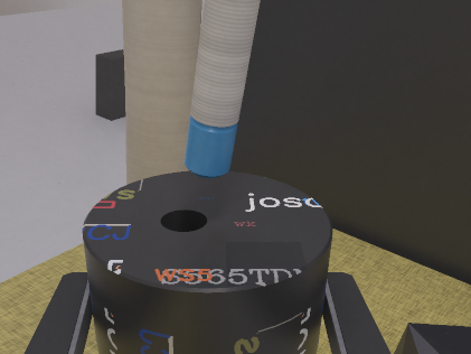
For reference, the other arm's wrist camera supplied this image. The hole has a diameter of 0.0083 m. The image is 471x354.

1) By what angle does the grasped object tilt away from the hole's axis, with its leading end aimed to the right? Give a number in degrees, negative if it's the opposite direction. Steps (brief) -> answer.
Leading end at (206, 169)
20 mm back along its center line: (224, 50)
If it were straight, that would be at (206, 44)
The difference has a component of 18.1 px to the right
At about 6.74 px/mm, that's 18.1 / 6.74 = 2.7 mm
Its tail end leans asin(2.7 / 20) = 8° that way, so its leading end points to the left
Final answer: -8
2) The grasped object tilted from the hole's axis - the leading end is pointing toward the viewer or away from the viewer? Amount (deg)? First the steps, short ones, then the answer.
If it were straight, the grasped object would be seen about 67° from end-on
It's seen about 61° from end-on
Its tail end leans 67 - 61 = 6° toward the viewer, so its leading end points away from the viewer
Final answer: away, 6°
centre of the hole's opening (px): (183, 220)
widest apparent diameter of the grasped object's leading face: 34 px
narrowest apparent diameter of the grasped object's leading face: 17 px
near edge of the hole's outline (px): (183, 231)
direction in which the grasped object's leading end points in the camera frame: [-0.14, 0.77, 0.63]
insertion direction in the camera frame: [0.00, 0.84, 0.55]
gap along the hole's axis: 10.0 mm
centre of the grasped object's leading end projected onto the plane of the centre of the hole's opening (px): (206, 222)
